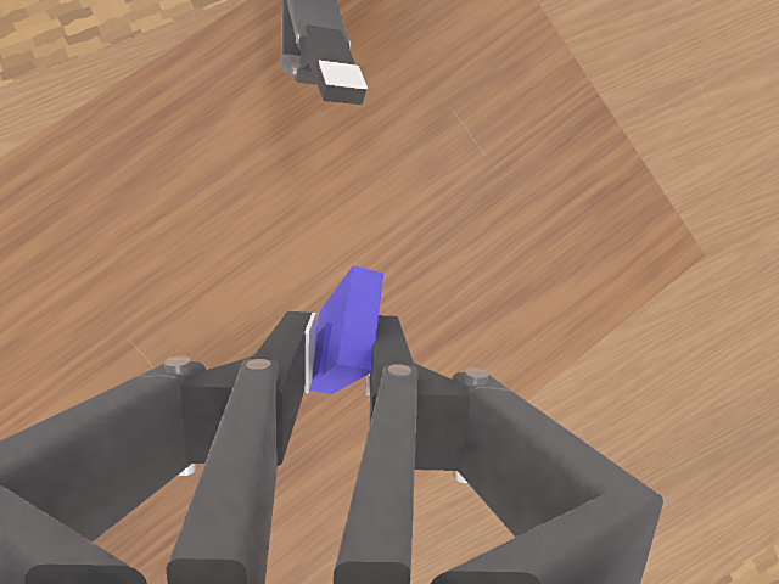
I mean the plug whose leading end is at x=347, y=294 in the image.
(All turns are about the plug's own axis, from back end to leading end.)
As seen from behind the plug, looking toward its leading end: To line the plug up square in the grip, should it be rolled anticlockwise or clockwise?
Anticlockwise
